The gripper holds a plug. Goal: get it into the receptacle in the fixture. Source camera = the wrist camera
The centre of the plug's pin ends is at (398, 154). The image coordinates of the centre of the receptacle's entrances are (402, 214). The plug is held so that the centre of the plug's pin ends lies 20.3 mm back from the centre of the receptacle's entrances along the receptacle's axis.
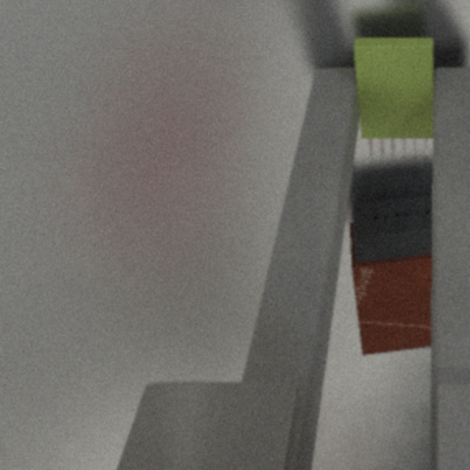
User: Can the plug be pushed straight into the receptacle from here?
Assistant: No. Roll the plug 8° anticlockwise, as seen from its tail end. Then guide it straight in.

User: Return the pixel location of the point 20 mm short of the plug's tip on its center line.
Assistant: (395, 84)

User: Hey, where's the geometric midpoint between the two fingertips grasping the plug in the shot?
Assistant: (397, 86)

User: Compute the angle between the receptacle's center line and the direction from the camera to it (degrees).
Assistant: 43

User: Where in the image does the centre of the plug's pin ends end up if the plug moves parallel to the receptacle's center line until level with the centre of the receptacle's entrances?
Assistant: (401, 214)

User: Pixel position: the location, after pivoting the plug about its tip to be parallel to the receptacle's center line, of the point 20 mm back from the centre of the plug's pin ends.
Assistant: (395, 85)
